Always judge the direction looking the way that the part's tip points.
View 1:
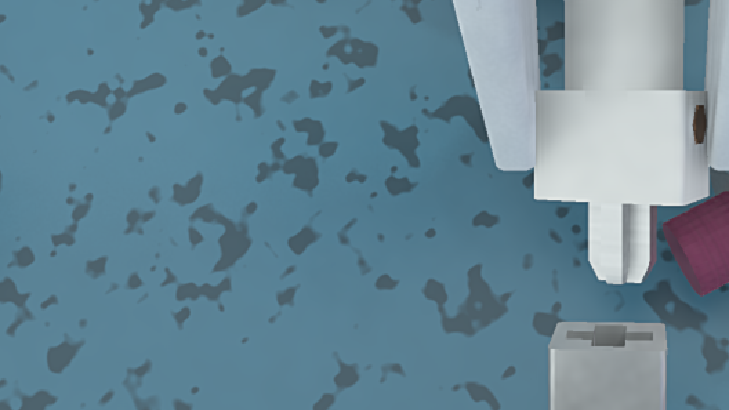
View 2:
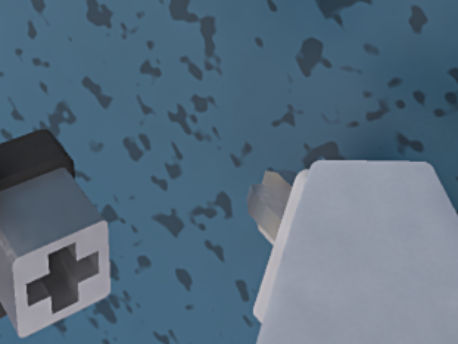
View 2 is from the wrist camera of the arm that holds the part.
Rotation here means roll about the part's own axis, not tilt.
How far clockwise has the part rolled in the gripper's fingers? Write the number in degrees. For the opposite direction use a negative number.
20
